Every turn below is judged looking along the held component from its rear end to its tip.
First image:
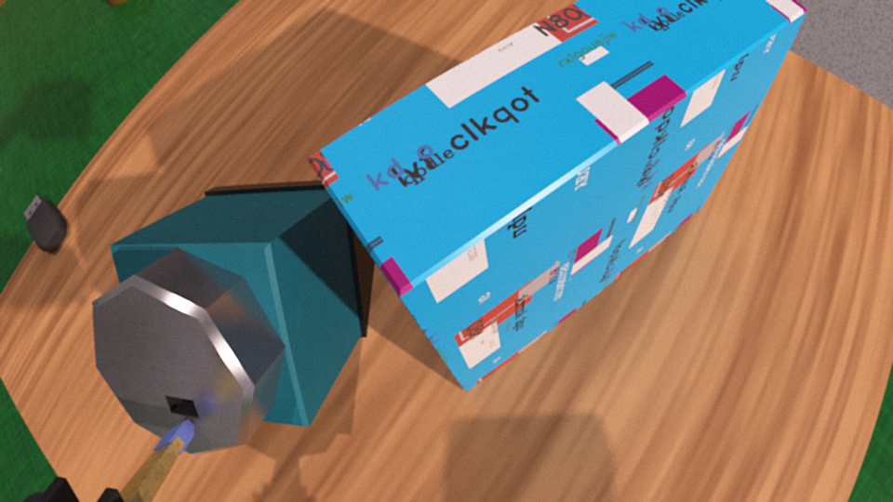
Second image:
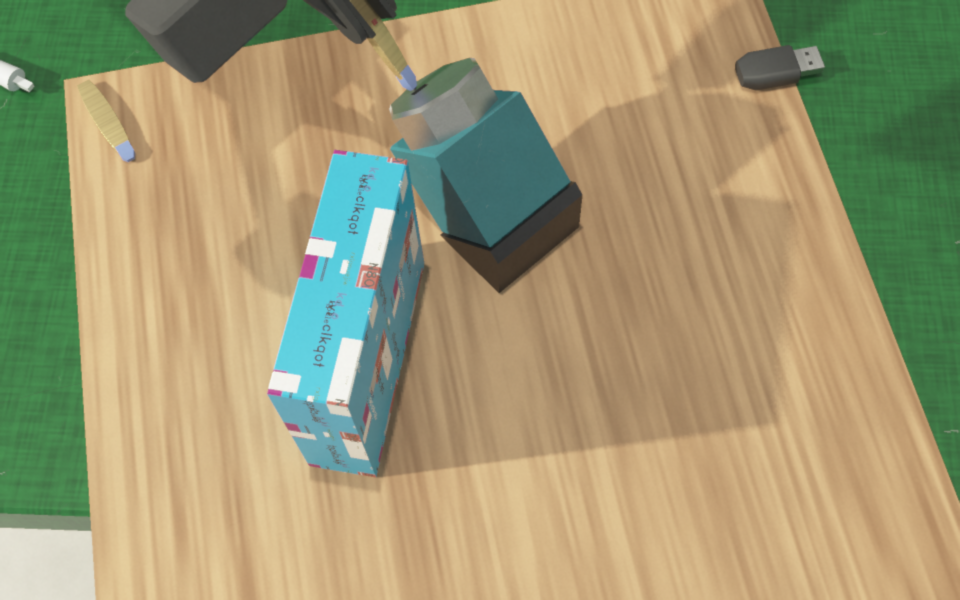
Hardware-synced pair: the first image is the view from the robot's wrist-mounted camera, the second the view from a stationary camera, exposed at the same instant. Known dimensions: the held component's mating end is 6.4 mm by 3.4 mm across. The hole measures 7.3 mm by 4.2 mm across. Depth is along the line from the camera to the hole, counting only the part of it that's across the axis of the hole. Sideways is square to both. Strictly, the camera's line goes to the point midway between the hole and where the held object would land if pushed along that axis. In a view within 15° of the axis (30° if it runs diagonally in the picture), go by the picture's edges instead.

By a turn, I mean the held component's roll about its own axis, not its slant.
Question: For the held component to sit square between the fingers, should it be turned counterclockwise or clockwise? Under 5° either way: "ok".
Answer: Clockwise

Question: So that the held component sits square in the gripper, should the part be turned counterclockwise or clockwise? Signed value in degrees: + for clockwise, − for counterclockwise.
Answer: 30
